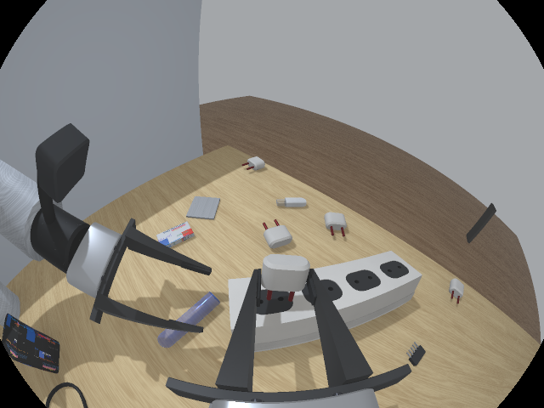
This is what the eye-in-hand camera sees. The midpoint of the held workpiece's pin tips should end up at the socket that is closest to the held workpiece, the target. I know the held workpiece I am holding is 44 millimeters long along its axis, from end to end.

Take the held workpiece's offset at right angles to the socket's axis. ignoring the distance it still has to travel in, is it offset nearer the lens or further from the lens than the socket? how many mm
nearer the lens, 4.2 mm
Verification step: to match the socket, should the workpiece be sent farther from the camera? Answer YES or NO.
YES
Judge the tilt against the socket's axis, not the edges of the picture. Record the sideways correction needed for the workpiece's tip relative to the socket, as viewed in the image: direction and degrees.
Right, 6°
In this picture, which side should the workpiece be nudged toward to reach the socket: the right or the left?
It should be nudged toward the left.
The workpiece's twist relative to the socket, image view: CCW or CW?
CW
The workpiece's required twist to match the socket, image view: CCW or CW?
CCW
